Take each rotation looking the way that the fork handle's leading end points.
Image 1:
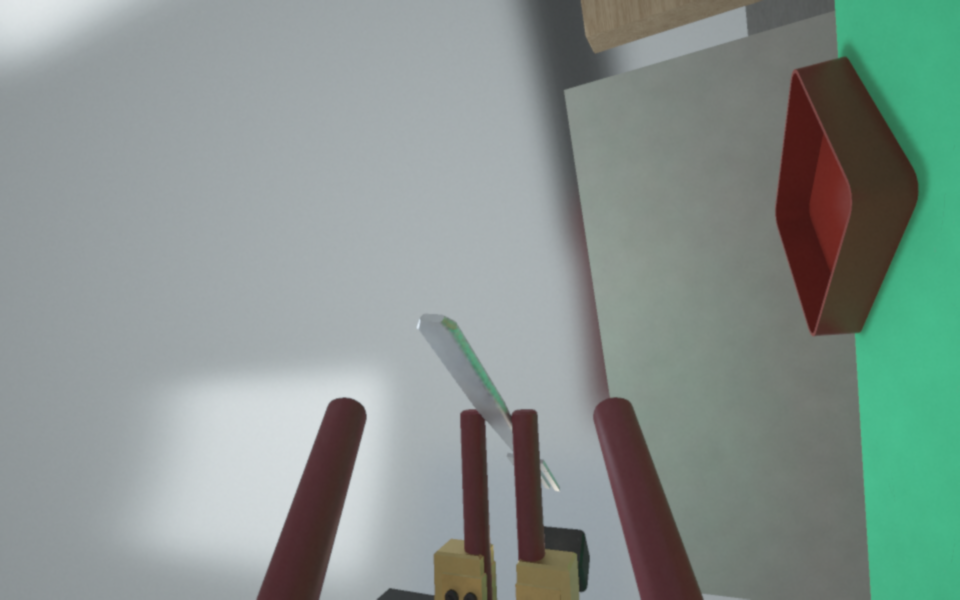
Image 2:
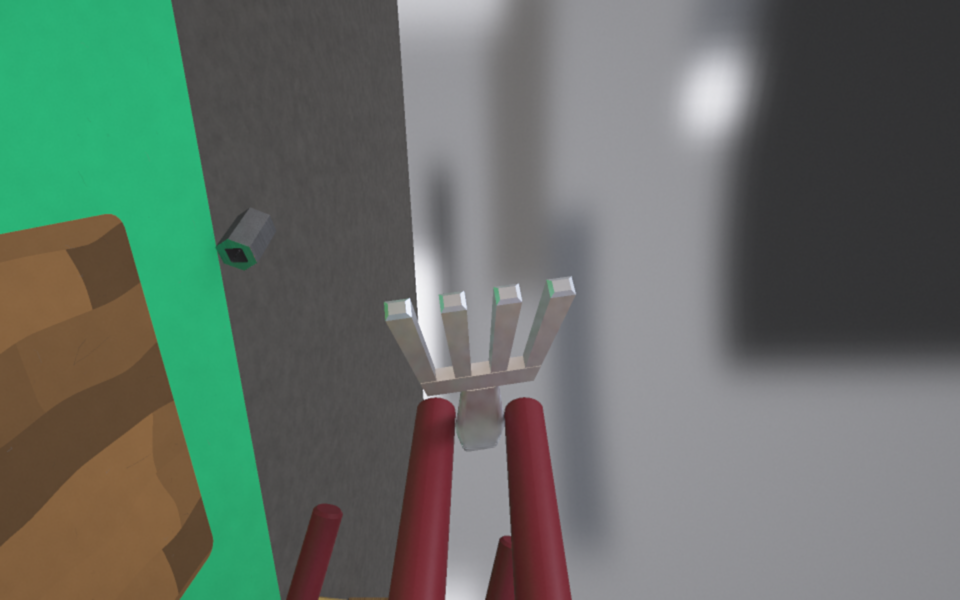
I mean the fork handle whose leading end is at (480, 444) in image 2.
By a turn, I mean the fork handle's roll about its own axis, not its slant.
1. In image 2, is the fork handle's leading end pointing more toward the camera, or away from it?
Away

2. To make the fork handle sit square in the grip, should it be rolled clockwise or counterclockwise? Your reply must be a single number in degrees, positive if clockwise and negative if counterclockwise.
9
